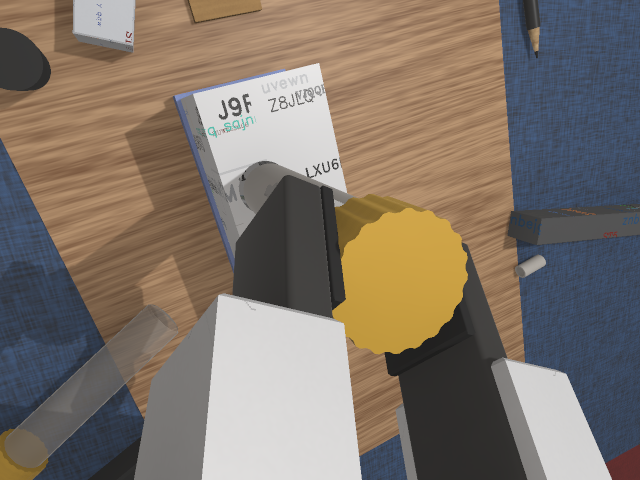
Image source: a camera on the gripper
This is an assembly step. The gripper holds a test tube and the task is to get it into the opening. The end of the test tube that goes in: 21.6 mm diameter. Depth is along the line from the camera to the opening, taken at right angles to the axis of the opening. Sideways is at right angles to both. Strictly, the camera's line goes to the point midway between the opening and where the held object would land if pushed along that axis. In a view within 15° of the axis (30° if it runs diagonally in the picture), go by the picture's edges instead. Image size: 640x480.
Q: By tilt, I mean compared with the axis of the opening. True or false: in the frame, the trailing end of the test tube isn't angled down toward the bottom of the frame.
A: False
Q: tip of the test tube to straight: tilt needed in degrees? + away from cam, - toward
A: -3°
